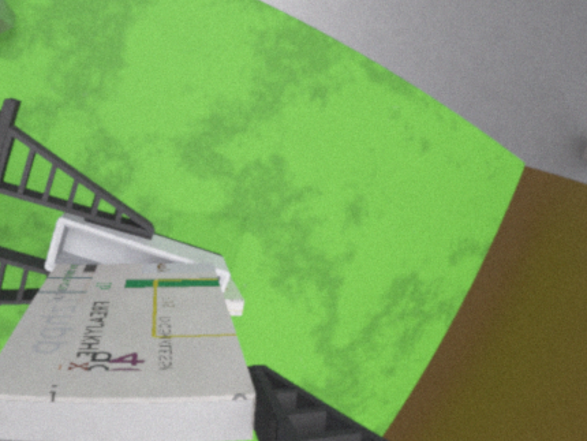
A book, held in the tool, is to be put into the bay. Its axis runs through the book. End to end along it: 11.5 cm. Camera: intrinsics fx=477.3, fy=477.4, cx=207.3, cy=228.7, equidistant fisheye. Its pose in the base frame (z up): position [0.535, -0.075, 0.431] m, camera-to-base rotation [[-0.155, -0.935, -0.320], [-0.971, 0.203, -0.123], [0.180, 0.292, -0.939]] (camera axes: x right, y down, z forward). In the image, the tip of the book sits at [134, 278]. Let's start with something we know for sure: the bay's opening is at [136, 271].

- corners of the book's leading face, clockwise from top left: [57, 265], [211, 263], [211, 290], [60, 292]
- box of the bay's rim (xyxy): [52, 226, 221, 313]
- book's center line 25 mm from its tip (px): [131, 298]
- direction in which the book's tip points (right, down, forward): [-0.09, -0.25, 0.96]
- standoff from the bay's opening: 0.2 mm
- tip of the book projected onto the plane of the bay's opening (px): [134, 278]
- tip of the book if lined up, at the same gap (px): [136, 271]
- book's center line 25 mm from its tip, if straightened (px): [131, 298]

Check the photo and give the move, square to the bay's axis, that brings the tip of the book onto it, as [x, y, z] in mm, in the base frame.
[3.1, -1.8, -0.1]

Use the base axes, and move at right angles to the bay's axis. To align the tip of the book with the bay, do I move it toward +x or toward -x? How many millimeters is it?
3.1 mm +x

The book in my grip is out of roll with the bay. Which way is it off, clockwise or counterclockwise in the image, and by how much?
Counterclockwise, by 19°.

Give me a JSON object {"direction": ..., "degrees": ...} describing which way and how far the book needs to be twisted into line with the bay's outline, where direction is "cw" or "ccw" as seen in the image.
{"direction": "cw", "degrees": 19}

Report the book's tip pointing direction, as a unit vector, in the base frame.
[-0.06, -0.08, -0.99]

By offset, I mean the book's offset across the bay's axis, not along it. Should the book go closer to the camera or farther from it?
Closer

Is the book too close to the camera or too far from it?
Too far
